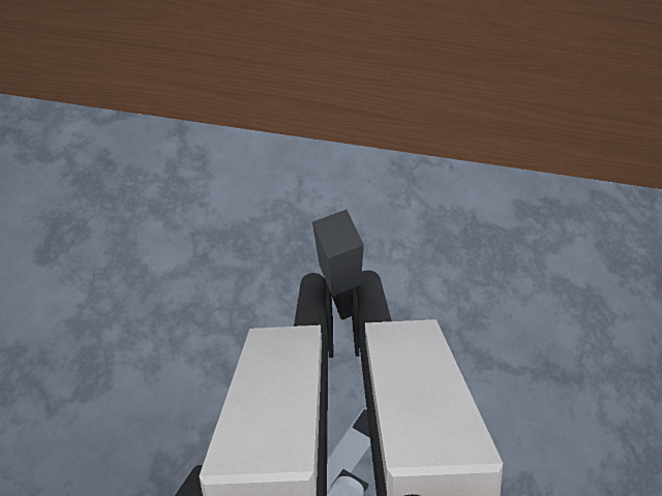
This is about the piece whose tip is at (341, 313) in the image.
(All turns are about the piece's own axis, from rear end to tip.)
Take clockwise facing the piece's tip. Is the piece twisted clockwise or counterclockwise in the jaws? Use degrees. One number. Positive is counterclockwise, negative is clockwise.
-19.6
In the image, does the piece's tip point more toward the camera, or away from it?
Away
